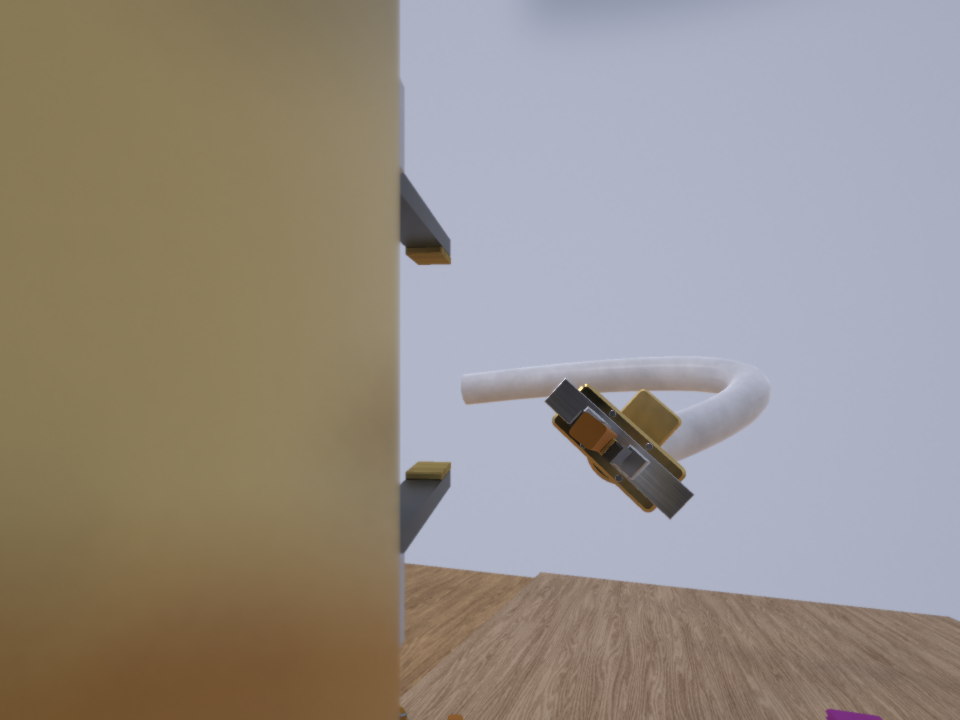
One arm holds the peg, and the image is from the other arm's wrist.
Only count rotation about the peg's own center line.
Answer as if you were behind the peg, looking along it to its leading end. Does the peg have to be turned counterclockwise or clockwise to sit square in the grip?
counterclockwise
